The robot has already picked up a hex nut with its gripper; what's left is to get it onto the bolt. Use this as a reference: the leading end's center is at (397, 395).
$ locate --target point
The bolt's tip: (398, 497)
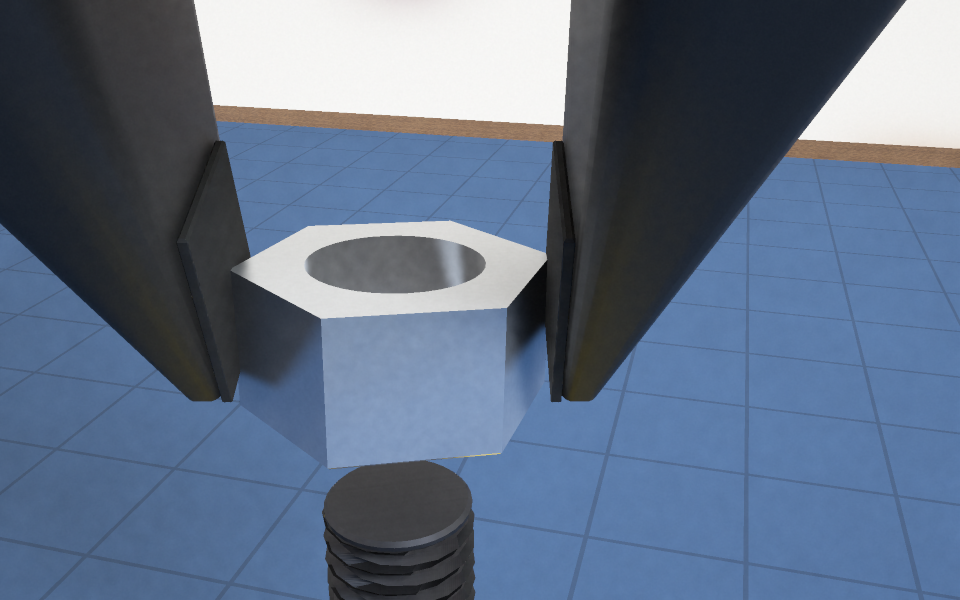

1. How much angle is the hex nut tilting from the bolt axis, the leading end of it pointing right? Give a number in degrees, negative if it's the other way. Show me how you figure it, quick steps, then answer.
Leading end at (397, 395)
10 mm back along its center line: (396, 318)
If it were straight, that would be at (394, 320)
The difference has a component of 2.2 px right
At about 8.58 px/mm, that's 2.2 / 8.58 = 0.3 mm
Its top leans asin(0.3 / 10) = 2° that way, so its leading end points left
Answer: -2
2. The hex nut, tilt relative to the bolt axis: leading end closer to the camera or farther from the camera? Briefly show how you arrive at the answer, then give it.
If it were straight, the hex nut would be seen about 61° from end-on
It's seen about 63° from end-on
Its top leans 63 - 61 = 2° farther from the camera, so its leading end points closer to the camera
Answer: closer
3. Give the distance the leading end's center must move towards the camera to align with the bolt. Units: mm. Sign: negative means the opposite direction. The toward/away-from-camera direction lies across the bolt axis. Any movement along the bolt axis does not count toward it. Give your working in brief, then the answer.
Leading end at (397, 395), bolt at (398, 497)
Gap along the axis ≈ 15.9 mm
Pushed straight on, it lands at (401, 503)
Its miss has a component of 6.5 px closer to the camera
Scale that way ≈ 4.61 px/mm
Offset = 6.5 / 4.61 = 1.4 mm
Answer: -1.4
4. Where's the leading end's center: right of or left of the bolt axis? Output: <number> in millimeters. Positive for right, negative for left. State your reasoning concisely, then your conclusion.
Leading end at (397, 395), bolt at (398, 497)
Gap along the axis ≈ 15.9 mm
Pushed straight on, it lands at (401, 503)
Its miss has a component of 3.5 px right
Scale that way ≈ 7.79 px/mm
Offset = 3.5 / 7.79 = 0.4 mm
Answer: +0.4
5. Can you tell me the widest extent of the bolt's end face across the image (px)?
140 px
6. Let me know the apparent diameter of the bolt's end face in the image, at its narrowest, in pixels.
82 px
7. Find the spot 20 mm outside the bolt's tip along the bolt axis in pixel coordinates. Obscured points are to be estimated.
(392, 359)
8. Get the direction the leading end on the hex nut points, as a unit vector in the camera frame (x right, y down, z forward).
[-0.02, 0.93, 0.36]
